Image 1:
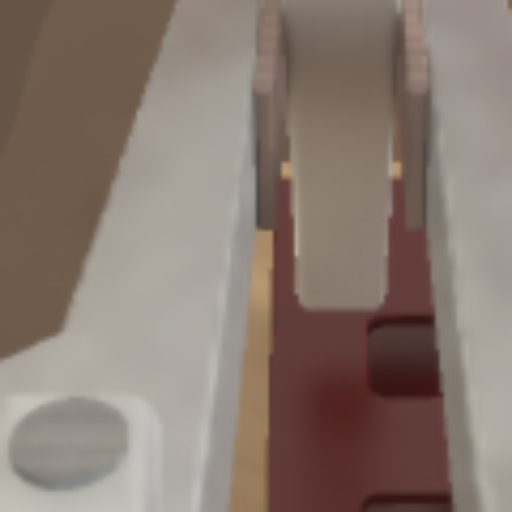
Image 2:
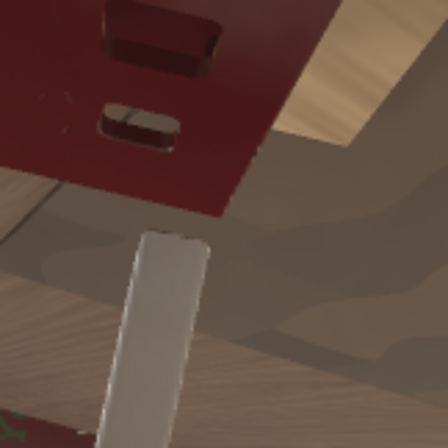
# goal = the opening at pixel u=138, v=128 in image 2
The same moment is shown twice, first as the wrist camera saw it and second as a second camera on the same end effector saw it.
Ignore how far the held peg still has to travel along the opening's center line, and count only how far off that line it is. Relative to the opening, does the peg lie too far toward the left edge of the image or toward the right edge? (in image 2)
It lies too far toward the right edge.
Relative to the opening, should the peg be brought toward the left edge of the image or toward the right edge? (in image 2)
It should be brought toward the left edge.
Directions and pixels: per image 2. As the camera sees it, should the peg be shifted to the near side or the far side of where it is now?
the near side
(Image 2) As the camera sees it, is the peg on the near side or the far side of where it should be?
the far side
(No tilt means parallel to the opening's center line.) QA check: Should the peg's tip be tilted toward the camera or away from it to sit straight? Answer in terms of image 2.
The tip should be tilted 8.5° toward the camera.
